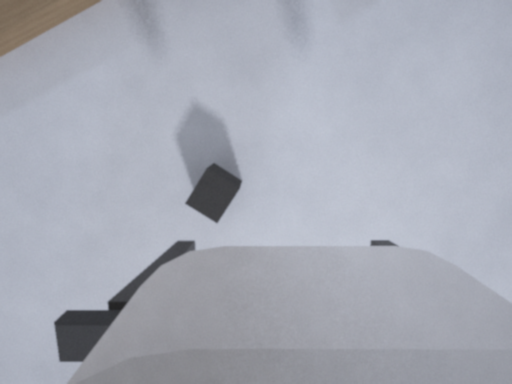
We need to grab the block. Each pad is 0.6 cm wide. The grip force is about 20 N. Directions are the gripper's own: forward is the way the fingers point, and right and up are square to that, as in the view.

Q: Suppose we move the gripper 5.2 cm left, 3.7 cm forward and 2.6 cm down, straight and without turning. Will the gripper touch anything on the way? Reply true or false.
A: false

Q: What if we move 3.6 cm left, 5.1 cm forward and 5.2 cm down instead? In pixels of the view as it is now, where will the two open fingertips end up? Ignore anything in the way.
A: [156, 295] and [276, 295]

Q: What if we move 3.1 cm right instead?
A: [268, 245] and [443, 245]

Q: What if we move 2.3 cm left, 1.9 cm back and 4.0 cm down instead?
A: [131, 360] and [321, 360]

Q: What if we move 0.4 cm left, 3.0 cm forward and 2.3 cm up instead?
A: [197, 180] and [345, 180]

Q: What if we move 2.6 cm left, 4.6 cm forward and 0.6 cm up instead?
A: [164, 207] and [295, 207]

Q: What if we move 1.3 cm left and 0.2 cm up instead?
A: [165, 242] and [340, 242]

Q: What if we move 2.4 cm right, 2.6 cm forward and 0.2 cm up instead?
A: [253, 223] and [401, 223]

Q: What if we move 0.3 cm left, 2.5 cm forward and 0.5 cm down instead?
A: [199, 236] and [345, 236]
